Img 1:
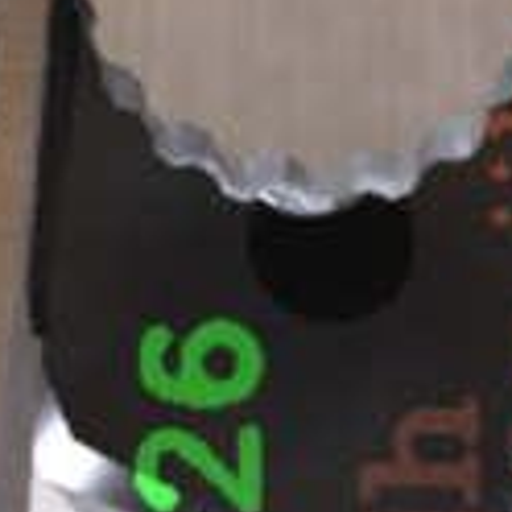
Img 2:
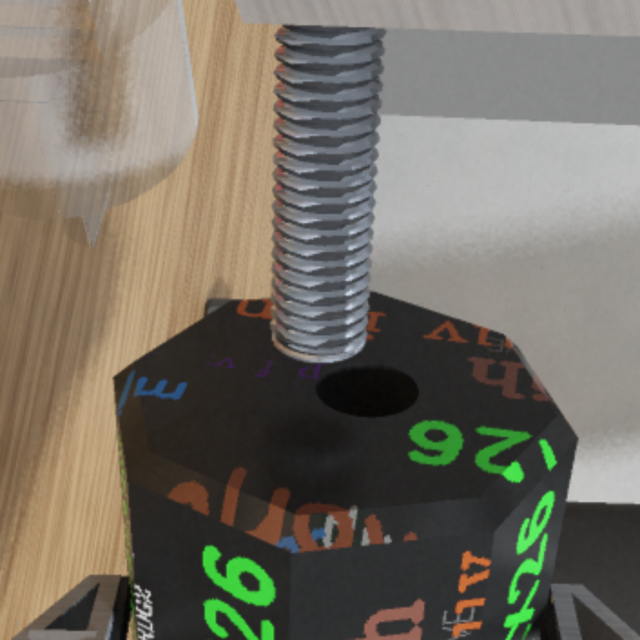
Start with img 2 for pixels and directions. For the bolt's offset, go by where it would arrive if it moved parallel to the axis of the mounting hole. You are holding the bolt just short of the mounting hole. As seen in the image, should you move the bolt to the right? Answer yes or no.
Yes

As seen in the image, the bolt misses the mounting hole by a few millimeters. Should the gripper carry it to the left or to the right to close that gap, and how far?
To the right, 5.3 mm

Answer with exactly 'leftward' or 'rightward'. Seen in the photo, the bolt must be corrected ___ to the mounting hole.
rightward

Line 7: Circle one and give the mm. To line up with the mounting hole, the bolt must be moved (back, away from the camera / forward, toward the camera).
Back, away from the camera, 0.7 mm
